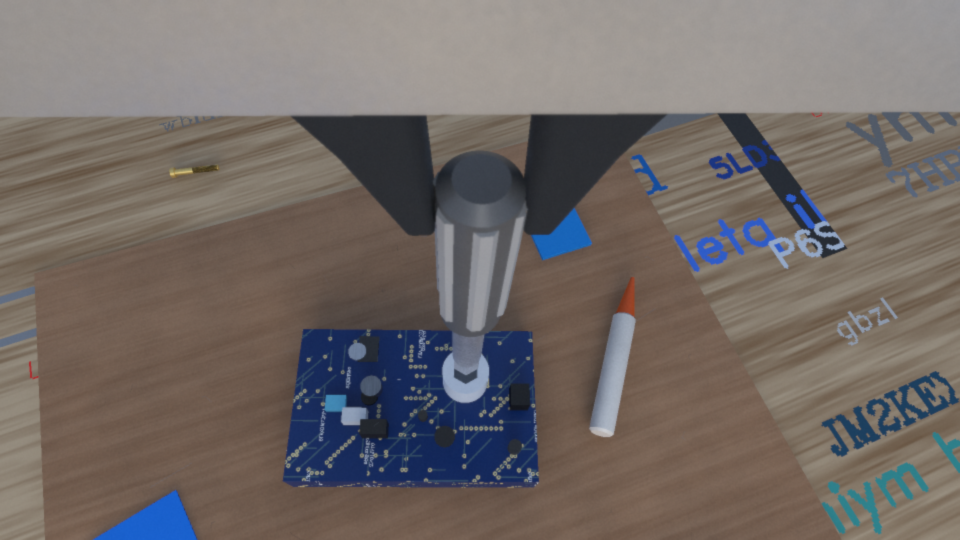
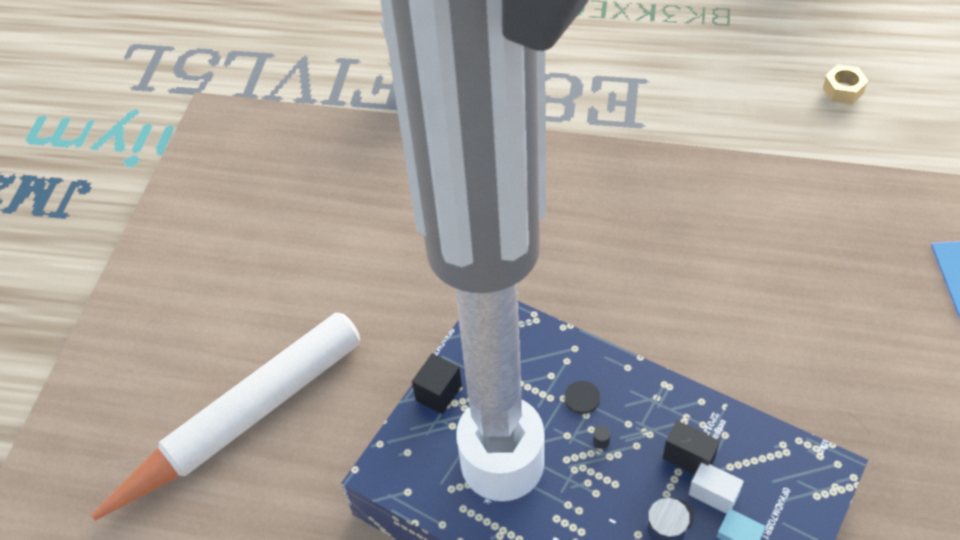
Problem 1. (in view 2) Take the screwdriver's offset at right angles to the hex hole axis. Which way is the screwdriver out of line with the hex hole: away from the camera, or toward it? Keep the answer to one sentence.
It is out of line toward the camera.
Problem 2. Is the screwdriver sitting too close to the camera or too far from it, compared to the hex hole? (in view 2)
Too close
